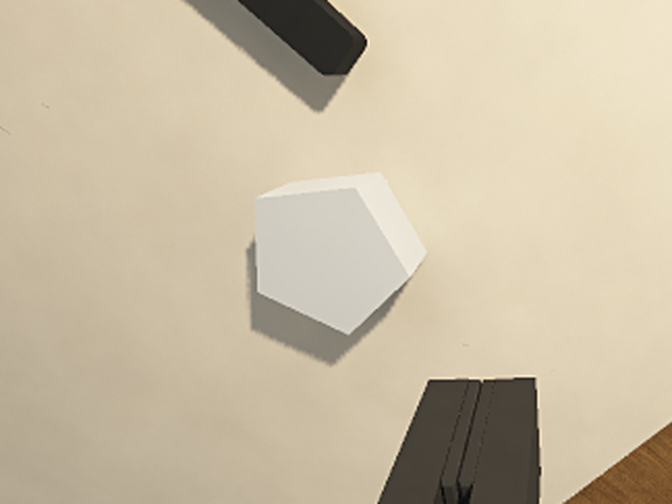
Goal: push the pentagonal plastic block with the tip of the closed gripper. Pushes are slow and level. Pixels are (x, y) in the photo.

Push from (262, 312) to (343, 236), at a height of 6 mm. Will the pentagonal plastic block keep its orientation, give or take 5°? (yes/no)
no
